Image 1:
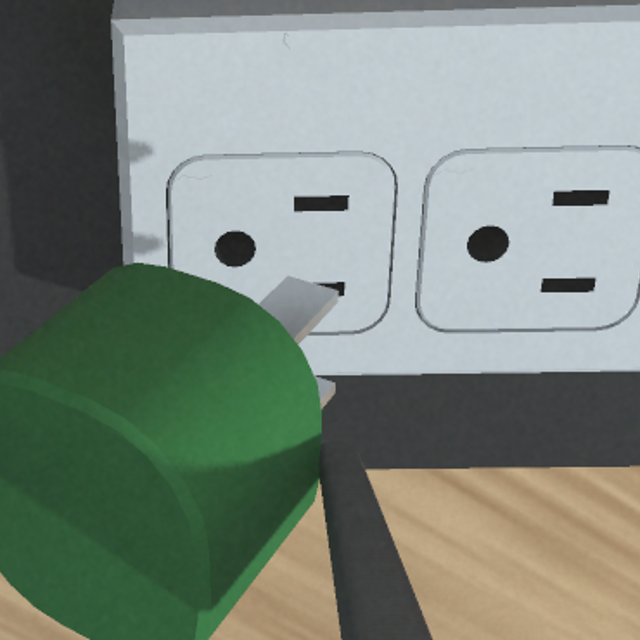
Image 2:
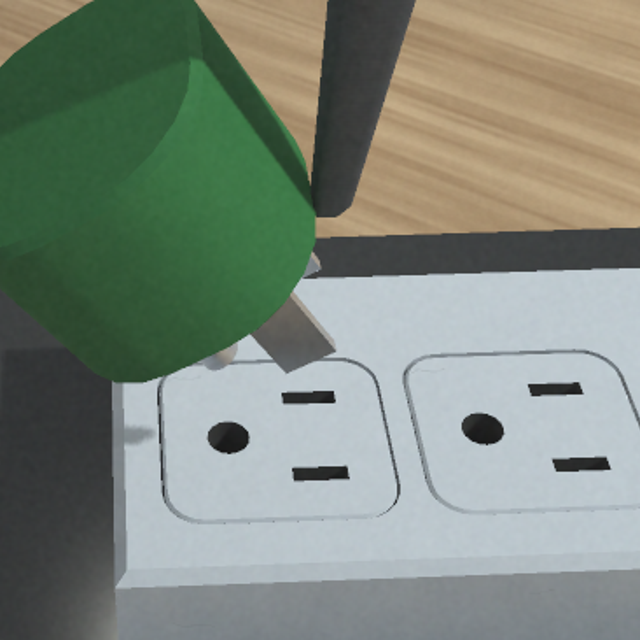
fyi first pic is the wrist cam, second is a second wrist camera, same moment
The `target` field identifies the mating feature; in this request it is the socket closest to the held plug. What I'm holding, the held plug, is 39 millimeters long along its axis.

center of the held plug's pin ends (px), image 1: (273, 320)
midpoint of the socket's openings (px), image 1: (280, 248)
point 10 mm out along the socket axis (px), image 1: (286, 286)
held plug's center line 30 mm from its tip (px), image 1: (126, 470)
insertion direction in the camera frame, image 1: [0.03, -0.45, 0.89]
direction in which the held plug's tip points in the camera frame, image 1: [0.57, -0.44, 0.70]
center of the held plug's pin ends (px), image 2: (265, 335)
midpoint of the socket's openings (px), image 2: (274, 435)
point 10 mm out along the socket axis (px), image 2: (279, 382)
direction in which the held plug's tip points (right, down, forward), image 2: [0.55, 0.49, 0.68]
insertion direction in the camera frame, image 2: [0.01, 0.66, 0.75]
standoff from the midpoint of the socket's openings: 18 mm
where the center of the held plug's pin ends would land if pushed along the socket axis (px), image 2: (257, 436)
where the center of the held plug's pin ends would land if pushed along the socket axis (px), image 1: (263, 248)
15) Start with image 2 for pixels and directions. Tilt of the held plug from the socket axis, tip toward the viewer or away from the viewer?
away
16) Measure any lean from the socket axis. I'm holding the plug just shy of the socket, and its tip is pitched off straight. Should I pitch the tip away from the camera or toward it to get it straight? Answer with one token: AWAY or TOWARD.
TOWARD
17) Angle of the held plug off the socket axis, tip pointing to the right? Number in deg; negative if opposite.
32
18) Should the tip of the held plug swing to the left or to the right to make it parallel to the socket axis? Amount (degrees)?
left, 32°
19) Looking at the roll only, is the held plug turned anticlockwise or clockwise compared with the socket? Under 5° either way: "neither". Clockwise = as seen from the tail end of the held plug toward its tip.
neither
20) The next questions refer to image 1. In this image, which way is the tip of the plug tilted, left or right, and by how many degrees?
Right, 33 degrees
